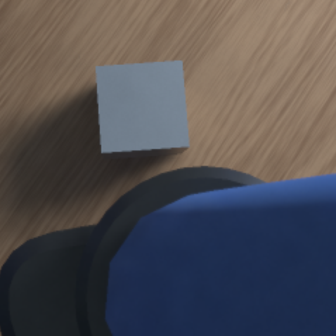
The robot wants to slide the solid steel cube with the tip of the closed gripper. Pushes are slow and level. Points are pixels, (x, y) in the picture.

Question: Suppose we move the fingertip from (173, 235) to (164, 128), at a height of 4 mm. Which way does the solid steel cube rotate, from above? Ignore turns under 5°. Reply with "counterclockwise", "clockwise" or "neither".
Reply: counterclockwise
